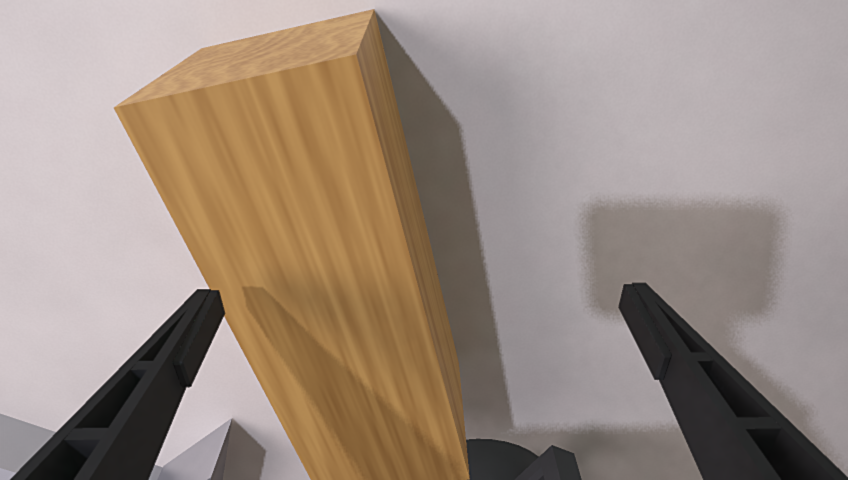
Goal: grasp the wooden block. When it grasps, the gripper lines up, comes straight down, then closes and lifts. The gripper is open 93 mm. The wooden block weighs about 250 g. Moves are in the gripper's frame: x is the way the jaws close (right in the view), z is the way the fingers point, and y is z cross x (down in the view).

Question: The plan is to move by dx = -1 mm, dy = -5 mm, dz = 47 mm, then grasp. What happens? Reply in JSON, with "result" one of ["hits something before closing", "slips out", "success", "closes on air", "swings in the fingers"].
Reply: {"result": "hits something before closing"}

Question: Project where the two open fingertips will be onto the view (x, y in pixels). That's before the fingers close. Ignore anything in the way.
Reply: (263, 188) and (569, 184)

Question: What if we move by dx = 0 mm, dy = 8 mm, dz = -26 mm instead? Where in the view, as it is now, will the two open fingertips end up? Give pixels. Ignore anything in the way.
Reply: (191, 416) and (654, 408)

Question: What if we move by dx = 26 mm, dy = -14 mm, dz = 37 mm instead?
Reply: (348, 176) and (680, 171)
